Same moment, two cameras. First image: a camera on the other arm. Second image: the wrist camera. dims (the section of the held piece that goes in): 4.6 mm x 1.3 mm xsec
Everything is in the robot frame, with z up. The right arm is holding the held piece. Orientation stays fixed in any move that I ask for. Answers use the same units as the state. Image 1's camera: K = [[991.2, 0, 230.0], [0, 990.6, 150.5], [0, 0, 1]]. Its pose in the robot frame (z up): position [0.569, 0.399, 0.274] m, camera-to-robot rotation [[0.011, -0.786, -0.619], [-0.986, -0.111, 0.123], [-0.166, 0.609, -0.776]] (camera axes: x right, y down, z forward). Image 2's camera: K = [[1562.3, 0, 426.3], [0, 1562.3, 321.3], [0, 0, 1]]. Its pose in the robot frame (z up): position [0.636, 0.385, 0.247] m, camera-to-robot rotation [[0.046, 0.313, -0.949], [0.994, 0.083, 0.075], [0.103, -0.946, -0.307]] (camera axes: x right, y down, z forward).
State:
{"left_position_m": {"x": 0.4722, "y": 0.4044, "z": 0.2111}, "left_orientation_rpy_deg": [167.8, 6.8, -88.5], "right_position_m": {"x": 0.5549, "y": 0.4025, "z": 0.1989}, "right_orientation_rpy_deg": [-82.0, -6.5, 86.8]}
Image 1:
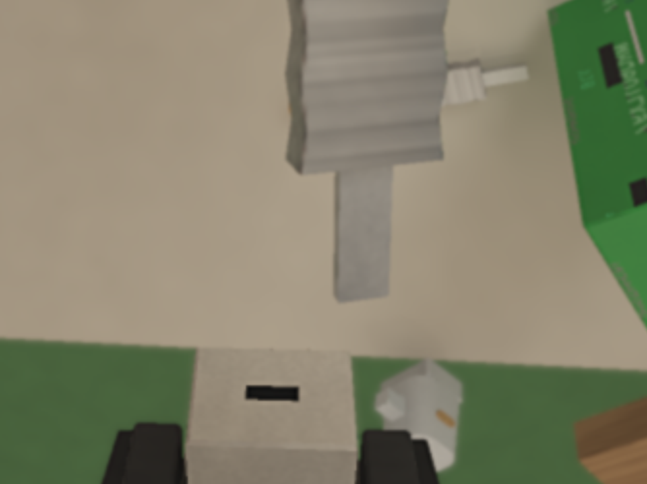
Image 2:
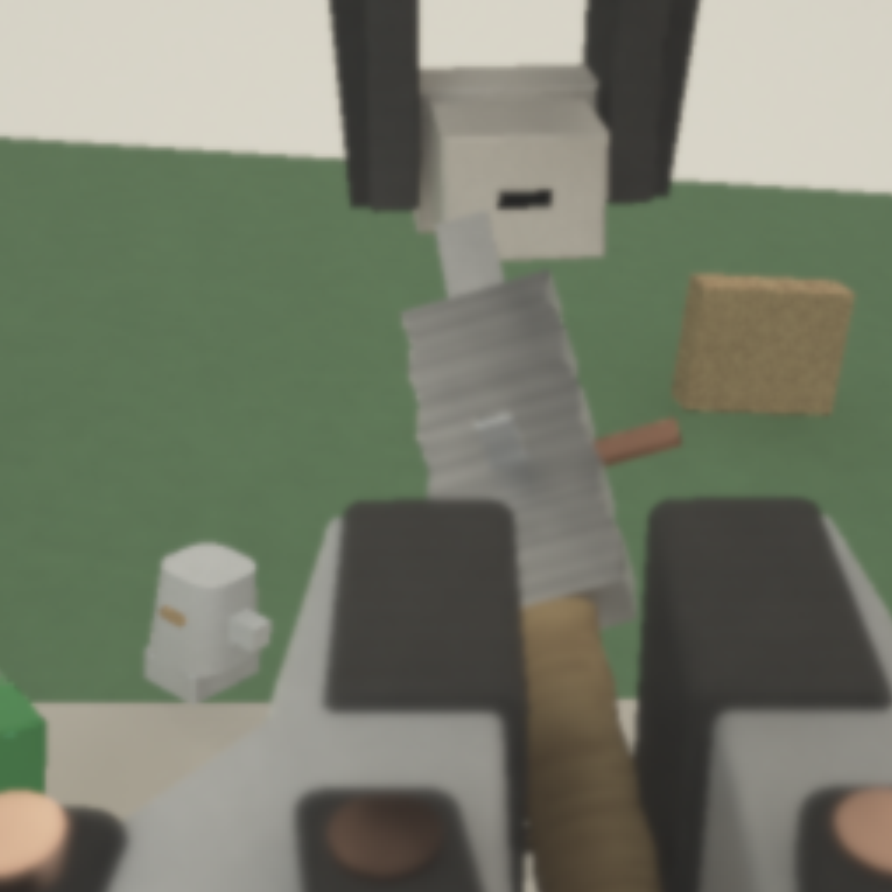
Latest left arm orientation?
[167.8, 6.8, -88.5]

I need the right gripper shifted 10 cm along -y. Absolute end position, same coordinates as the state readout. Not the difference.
{"x": 0.5549, "y": 0.3025, "z": 0.1989}

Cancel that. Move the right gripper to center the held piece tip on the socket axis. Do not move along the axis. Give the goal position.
{"x": 0.5545, "y": 0.4103, "z": 0.1967}
